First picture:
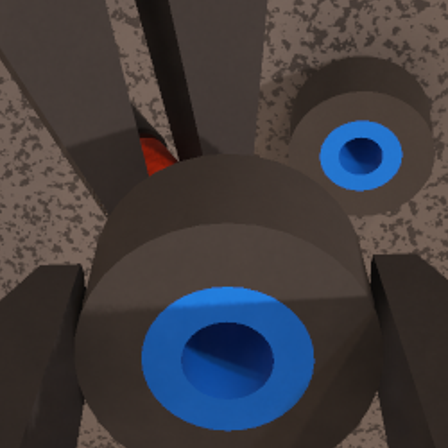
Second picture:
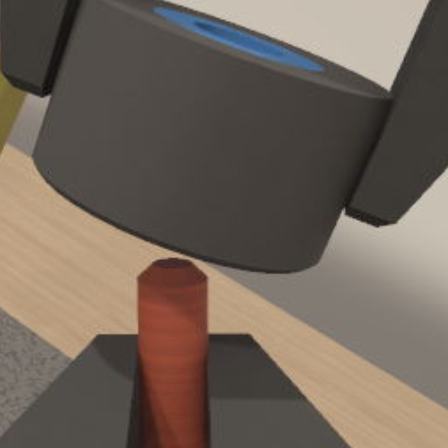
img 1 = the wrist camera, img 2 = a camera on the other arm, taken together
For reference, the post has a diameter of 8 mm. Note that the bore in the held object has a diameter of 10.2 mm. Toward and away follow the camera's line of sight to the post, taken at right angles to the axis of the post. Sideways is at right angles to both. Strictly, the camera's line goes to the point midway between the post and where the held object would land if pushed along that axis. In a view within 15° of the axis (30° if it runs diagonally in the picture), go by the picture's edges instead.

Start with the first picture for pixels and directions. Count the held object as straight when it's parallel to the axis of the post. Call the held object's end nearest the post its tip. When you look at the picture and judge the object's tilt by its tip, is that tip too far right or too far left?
The tip is too far right.

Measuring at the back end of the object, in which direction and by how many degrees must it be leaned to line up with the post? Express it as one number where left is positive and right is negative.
-18°

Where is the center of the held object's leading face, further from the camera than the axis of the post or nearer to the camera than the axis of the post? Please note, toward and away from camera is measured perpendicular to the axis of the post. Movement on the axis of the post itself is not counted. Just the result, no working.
further

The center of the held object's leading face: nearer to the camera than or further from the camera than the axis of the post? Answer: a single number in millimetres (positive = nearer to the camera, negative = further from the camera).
-1.6
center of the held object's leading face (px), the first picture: x=227, y=275
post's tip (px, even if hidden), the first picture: x=210, y=242
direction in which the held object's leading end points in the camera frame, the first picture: [0.06, -0.47, 0.88]
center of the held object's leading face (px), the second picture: x=174, y=207
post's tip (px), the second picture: x=172, y=263
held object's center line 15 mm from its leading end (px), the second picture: x=224, y=77
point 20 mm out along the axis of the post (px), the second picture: x=170, y=79
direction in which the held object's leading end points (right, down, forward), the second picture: [-0.31, 0.87, 0.38]
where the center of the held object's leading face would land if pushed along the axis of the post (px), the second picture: x=175, y=258
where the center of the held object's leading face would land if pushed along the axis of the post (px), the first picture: x=210, y=255
